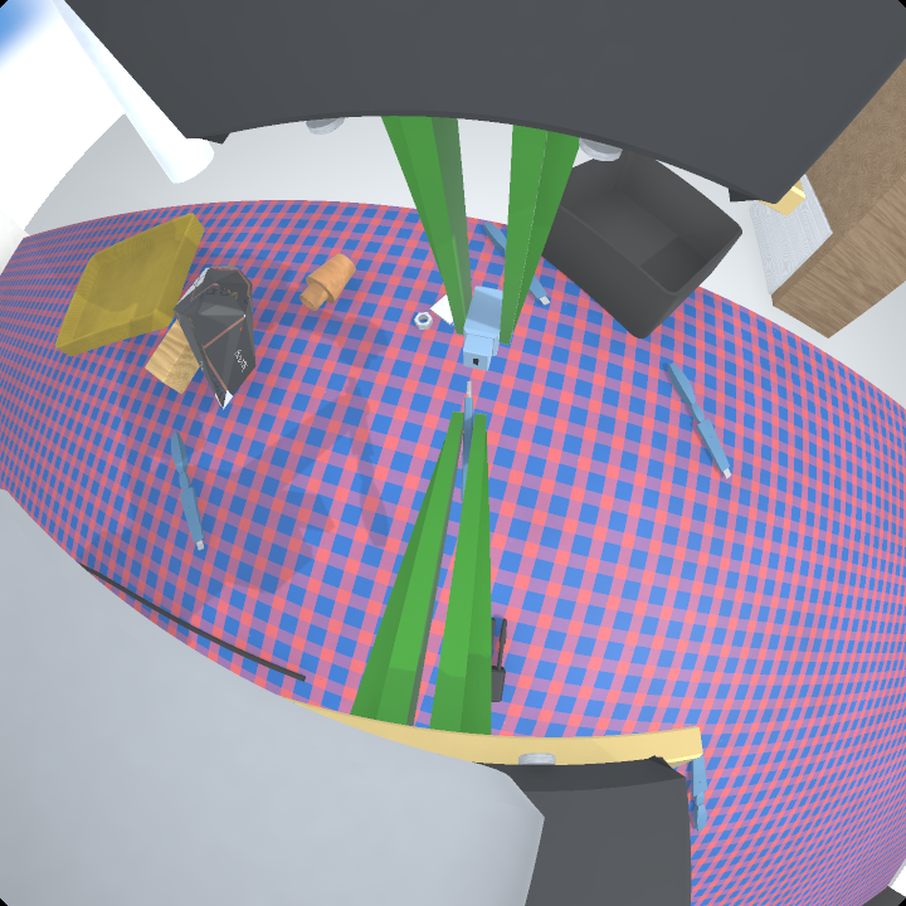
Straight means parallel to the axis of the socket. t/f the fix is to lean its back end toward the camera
true
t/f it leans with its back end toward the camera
false
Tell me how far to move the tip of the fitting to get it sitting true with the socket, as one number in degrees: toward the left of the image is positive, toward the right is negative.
-14°
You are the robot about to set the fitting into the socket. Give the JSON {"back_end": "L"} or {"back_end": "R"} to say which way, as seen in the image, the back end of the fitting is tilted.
{"back_end": "R"}
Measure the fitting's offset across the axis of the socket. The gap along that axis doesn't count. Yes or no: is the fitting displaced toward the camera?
No
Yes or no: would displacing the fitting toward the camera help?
Yes
